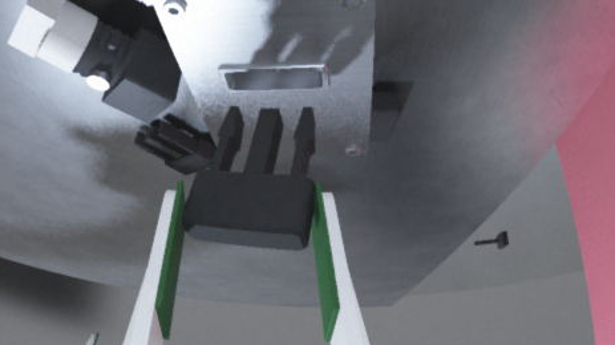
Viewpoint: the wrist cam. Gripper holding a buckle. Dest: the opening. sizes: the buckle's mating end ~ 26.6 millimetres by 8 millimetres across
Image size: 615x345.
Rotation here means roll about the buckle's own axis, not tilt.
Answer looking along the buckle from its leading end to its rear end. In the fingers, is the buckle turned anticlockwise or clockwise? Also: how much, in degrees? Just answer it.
clockwise, 13°
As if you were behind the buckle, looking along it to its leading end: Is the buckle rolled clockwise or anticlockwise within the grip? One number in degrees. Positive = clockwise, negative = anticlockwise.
-13
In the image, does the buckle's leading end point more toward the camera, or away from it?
away
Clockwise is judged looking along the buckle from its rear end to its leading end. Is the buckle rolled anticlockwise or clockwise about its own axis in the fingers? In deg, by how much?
anticlockwise, 13°
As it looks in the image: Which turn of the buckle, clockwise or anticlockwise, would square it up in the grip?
clockwise
